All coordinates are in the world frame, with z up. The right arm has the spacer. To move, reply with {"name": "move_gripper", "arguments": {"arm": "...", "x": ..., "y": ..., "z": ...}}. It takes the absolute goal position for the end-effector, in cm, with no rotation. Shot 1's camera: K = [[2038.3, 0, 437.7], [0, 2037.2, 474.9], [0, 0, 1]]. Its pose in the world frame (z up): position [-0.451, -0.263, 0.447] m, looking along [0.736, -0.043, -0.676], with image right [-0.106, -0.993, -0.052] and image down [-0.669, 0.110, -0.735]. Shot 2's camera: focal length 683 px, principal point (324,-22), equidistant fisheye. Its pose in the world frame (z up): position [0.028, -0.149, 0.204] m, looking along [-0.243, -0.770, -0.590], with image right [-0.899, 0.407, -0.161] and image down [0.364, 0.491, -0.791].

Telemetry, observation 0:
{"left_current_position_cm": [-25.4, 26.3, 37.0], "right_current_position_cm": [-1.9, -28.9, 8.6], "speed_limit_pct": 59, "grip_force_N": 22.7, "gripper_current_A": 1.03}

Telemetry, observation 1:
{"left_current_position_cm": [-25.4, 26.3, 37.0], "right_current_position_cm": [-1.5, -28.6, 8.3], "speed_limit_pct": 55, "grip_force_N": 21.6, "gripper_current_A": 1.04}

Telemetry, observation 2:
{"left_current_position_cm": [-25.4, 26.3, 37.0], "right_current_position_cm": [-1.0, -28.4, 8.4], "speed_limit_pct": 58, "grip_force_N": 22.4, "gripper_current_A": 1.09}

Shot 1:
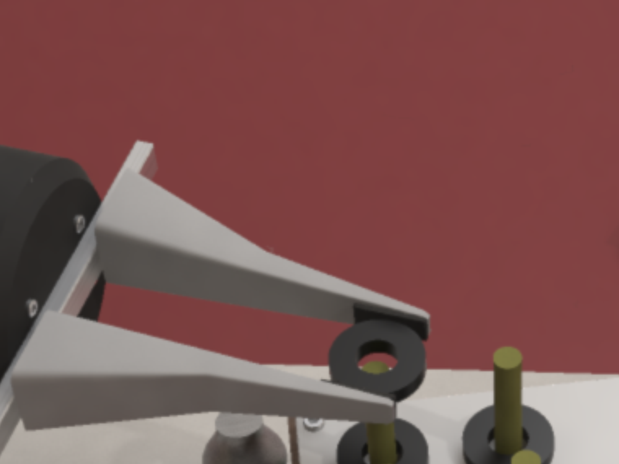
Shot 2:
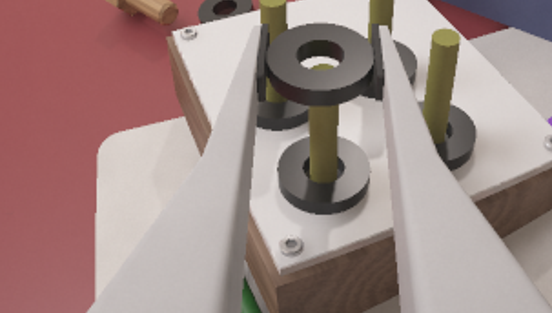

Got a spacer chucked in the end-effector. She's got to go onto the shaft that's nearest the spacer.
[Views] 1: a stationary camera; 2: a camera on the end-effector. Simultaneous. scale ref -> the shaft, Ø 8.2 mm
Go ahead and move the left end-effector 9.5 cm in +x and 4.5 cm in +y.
{"name": "move_gripper", "arguments": {"arm": "left", "x": -15.9, "y": 30.8, "z": 37.0}}
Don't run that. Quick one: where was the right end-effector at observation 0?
[-1.9, -28.9, 8.6]
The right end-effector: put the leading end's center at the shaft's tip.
{"name": "move_gripper", "arguments": {"arm": "right", "x": -1.1, "y": -28.3, "z": 8.4}}
